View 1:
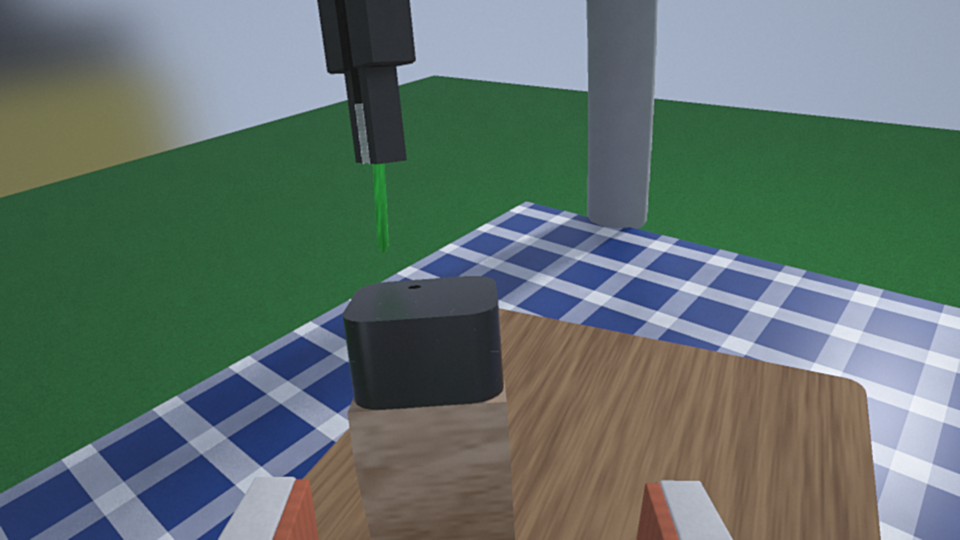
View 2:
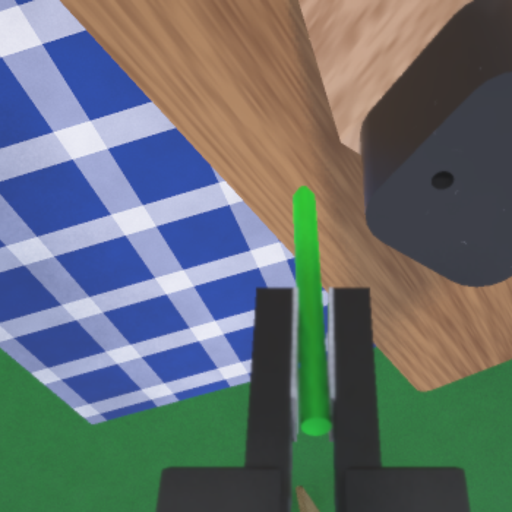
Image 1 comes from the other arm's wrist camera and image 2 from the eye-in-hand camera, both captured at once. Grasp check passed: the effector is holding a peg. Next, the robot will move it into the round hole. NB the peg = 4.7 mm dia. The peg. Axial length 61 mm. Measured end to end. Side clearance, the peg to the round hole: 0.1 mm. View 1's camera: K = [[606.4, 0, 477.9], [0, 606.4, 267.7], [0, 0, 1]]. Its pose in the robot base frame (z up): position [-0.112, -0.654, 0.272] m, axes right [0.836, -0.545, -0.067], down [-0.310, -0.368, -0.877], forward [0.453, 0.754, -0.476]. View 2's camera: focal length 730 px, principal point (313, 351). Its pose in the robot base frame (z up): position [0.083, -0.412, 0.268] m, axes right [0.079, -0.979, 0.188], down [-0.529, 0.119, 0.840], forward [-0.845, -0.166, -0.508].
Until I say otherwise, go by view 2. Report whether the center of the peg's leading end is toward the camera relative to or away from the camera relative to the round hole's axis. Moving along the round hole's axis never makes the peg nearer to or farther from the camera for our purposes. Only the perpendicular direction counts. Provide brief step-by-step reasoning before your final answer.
View 2: tip at (303, 190), round hole at (442, 180)
View 1: tip at (383, 251), round hole at (414, 287)
Let g be the gap along the axis, d the offset away from view 2's camera, and s the offset to the right in view 2
s ≈ -30.0 mm
In view 2 it looks -4.2 mm out along the axis: 0.63 g + 0.77 d + 0.11 s = -4.2
In view 1 it looks 16.0 mm out along the axis: 0.96 g - 0.17 d - 0.23 s = 16.0
Solving: g = 8.1 mm, d = -7.8 mm
Answer: Toward
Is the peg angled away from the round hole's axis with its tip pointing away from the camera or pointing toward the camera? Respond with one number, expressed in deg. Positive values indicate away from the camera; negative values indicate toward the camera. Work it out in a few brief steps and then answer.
Tip at (303, 190)
50 mm back along its center line: (313, 371)
If it were straight, that would be at (301, 380)
The difference has a component of 7.6 px toward the camera
At about 3.68 px/mm, that's 7.6 / 3.68 = 2.1 mm
Its tail end leans asin(2.1 / 50) = 2° that way, so its tip points away from the camera
Answer: 2
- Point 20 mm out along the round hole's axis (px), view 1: (409, 235)
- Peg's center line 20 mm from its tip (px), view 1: (380, 203)
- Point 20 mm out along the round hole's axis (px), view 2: (453, 242)
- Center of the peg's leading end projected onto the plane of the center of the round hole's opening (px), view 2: (303, 166)
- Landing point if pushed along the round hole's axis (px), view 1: (385, 270)
